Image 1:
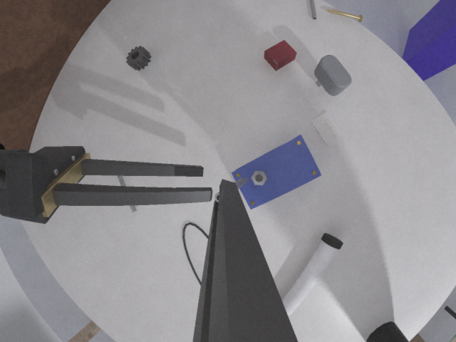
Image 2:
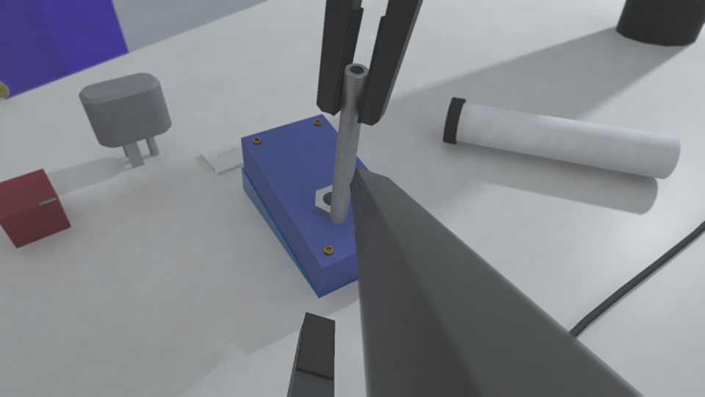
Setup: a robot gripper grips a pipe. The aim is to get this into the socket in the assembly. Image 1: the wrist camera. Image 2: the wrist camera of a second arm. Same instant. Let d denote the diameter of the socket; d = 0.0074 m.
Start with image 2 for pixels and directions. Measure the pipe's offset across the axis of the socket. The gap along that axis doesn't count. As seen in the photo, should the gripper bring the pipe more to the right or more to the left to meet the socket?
It should bring it more to the left.

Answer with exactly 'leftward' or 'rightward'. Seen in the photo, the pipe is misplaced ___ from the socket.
rightward

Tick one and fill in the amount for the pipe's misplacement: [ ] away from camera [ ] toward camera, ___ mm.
Toward camera, 13.0 mm

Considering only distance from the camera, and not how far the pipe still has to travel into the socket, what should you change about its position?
Move it farther from the camera
